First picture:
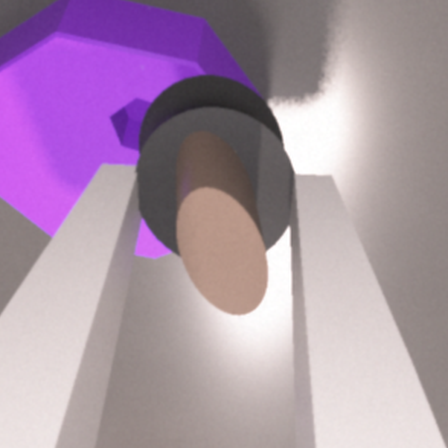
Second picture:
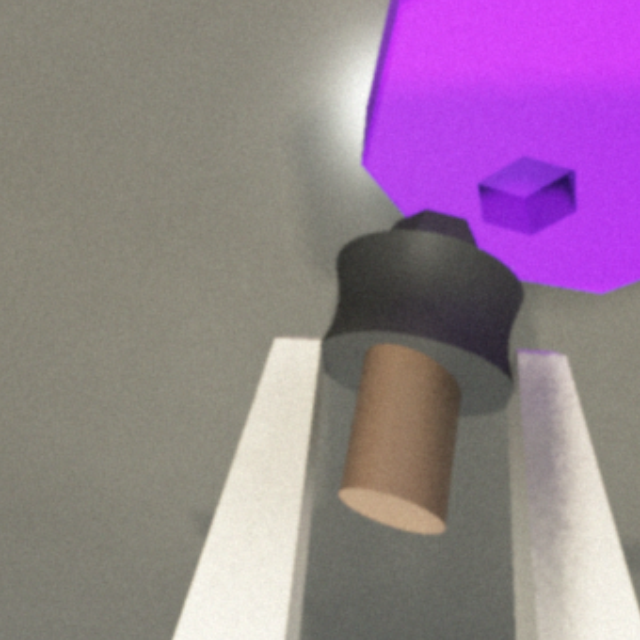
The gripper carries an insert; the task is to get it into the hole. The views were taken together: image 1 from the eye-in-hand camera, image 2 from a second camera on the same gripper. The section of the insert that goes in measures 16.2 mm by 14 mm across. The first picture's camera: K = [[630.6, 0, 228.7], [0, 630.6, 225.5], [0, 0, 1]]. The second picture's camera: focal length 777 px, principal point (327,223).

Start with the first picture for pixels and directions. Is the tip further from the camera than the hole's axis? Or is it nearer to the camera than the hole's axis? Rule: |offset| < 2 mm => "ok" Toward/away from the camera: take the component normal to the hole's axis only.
Nearer
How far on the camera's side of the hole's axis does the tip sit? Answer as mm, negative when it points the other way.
6.0
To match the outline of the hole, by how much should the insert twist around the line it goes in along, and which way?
Clockwise, 5.9°.
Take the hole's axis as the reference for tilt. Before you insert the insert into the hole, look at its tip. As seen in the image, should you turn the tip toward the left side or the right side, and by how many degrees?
The right side, 4.6 degrees
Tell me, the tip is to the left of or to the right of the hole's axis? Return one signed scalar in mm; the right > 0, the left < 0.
13.1
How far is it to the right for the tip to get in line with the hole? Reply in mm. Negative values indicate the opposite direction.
-13.1
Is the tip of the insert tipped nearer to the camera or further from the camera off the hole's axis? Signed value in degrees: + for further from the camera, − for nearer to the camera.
17.9
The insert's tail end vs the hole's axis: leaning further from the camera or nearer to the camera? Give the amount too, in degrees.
17.9 deg nearer
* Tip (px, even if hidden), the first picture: (210,133)
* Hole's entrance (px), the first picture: (147,128)
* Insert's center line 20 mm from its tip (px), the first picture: (215,180)
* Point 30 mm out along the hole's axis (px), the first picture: (122,236)
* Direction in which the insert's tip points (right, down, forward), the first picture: [-0.07, -0.55, 0.83]
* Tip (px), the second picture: (436,230)
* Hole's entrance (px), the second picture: (527,197)
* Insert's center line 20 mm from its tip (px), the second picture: (418,349)
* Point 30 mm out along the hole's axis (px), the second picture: (552,352)
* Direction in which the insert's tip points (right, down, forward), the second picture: [0.20, -0.85, 0.48]
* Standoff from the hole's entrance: 4.2 mm
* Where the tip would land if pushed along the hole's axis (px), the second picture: (436,212)
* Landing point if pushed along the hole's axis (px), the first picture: (212,119)
